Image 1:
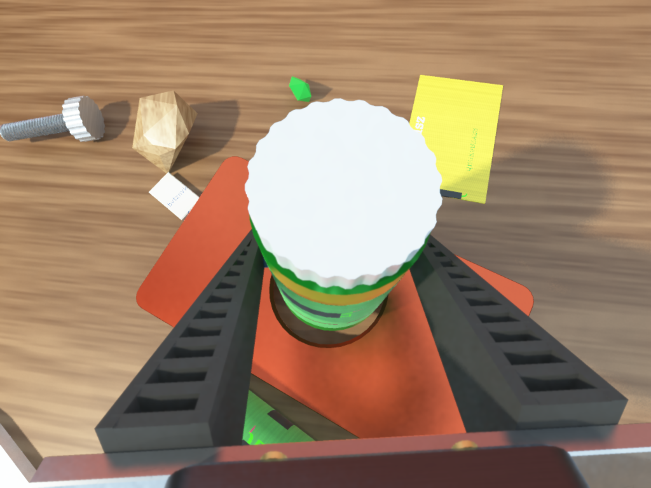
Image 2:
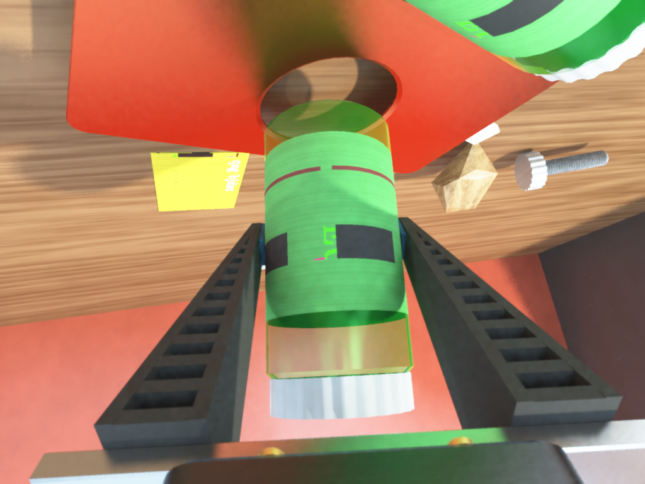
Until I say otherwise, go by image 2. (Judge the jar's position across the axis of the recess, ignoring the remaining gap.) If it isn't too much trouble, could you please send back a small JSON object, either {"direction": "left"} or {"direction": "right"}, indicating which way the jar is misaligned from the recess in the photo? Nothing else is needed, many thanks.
{"direction": "left"}
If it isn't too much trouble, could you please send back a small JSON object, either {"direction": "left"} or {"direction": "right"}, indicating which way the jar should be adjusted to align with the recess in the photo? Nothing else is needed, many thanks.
{"direction": "right"}
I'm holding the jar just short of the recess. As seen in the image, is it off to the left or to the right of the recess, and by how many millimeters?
To the left, 4 mm
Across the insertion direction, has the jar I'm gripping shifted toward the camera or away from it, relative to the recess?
It has shifted away from the camera.
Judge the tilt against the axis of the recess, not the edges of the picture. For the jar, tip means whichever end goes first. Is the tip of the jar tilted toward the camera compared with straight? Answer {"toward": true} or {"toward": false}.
{"toward": false}
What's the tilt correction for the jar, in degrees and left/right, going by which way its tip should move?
6.7° left
